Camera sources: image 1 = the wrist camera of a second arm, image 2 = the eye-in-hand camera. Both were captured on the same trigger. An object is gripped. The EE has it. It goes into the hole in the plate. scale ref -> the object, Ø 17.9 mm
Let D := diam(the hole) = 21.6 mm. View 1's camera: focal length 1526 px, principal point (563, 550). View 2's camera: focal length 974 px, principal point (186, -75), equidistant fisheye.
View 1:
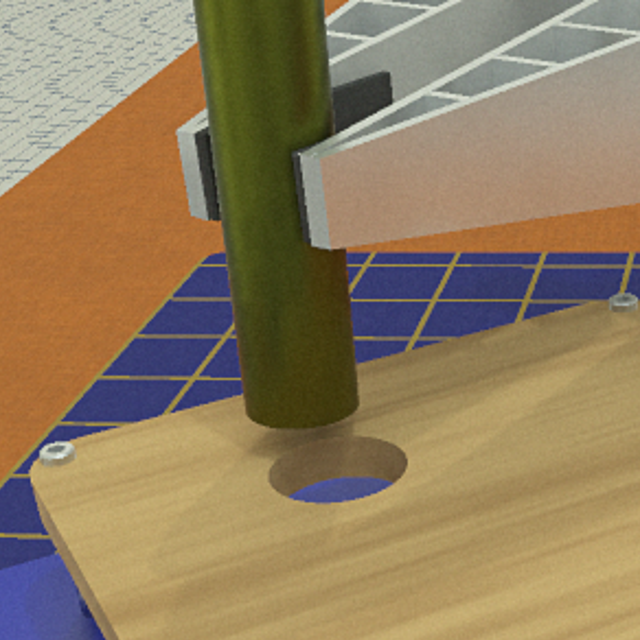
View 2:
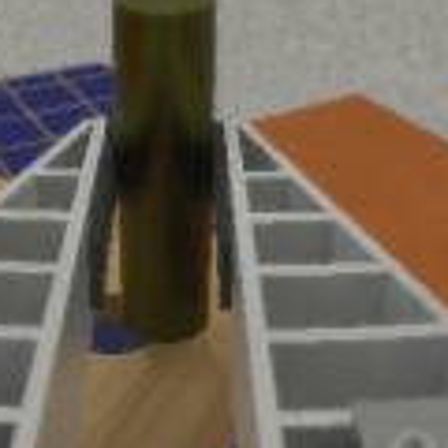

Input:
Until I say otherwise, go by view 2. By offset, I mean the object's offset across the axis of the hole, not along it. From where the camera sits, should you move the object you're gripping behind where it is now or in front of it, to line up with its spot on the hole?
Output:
Behind
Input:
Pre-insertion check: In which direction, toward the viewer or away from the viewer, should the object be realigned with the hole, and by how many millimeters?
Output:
Away from the viewer, 5.3 mm
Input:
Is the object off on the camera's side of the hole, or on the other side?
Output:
the camera's side
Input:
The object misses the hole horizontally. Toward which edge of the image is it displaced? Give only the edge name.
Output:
right
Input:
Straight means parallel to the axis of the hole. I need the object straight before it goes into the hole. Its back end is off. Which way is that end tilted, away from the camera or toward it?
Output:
Toward the camera.
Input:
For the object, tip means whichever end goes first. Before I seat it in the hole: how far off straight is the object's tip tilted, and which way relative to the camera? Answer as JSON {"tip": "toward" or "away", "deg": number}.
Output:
{"tip": "away", "deg": 3}
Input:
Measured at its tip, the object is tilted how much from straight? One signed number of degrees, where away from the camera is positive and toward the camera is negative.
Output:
+3°
